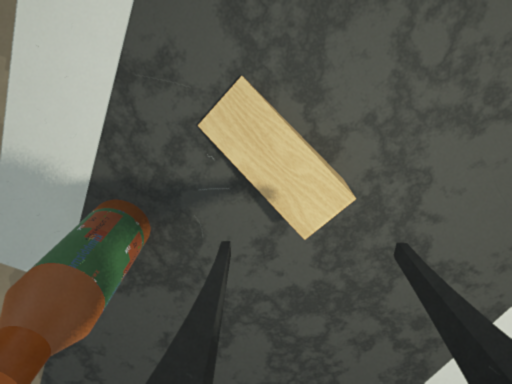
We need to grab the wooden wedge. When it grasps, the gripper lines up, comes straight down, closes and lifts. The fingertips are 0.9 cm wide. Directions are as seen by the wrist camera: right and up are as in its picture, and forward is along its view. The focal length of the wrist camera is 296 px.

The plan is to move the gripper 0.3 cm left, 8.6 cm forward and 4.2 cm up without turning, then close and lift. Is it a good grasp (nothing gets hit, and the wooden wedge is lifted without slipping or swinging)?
No.
